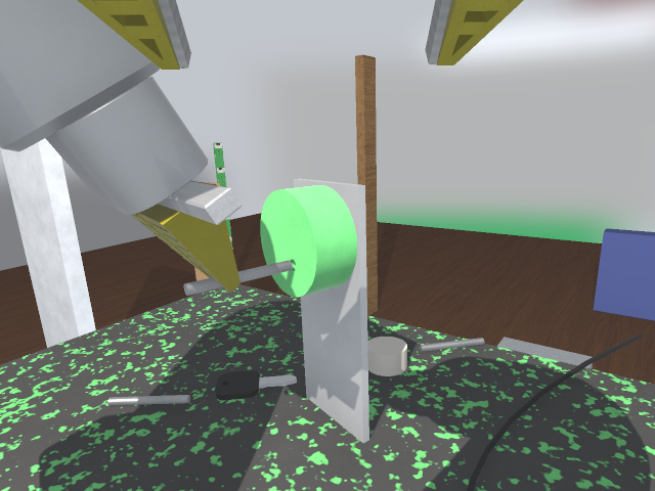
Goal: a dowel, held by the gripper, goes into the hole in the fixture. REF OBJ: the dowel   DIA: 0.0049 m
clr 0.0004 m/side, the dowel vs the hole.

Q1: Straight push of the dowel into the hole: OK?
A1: Yes. It's lined up and straight, so guide it straight in.

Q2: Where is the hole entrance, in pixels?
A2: [292, 265]

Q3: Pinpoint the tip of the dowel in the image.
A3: [289, 265]

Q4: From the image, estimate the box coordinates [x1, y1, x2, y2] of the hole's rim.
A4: [289, 259, 296, 270]

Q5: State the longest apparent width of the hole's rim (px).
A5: 12

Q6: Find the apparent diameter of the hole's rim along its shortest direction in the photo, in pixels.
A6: 6

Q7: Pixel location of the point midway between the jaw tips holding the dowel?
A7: [227, 282]

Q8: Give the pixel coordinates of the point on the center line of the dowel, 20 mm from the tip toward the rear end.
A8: [250, 274]

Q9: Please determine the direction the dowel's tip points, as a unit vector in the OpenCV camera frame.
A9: [0.80, -0.20, 0.56]

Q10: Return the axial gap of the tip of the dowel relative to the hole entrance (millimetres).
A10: 1.7

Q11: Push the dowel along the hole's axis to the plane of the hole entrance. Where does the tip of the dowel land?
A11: [292, 264]
